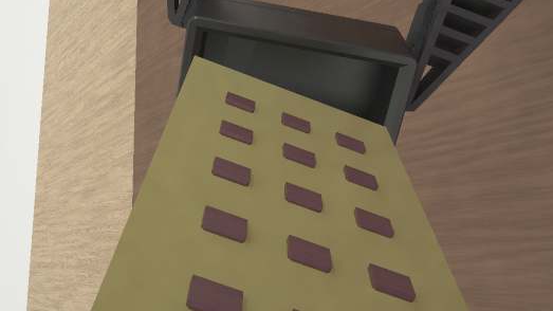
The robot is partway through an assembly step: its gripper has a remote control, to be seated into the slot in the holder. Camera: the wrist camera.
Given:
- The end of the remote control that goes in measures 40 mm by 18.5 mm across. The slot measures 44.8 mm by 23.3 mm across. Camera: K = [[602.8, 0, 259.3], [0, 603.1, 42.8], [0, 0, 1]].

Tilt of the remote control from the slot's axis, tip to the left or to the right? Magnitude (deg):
1° left

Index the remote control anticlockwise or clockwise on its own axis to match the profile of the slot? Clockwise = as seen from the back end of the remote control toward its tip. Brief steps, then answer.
Across its tip, its midline runs from [186, 97] to [359, 161]
Matched to the slot, that would run from [181, 113] to [365, 145]
So it's rolled about 11° clockwise
So: anticlockwise

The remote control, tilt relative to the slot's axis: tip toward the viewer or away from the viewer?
away

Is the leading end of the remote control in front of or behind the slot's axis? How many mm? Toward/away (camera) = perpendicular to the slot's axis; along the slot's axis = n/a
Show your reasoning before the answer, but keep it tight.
Tip at [273, 129], slot at [291, 99]
Gap along the axis ≈ 17.3 mm
Pushed straight in, it lands at [275, 95]
Its miss has a component of 3.9 px toward the viewer
Scale that way ≈ 4.05 px/mm
Offset = 3.9 / 4.05 = 1.0 mm
So: 1.0 mm in front

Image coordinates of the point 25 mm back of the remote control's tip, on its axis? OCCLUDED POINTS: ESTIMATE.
[274, 194]

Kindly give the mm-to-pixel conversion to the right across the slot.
4.4

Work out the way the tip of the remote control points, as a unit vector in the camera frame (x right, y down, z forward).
[0.02, -0.28, 0.96]
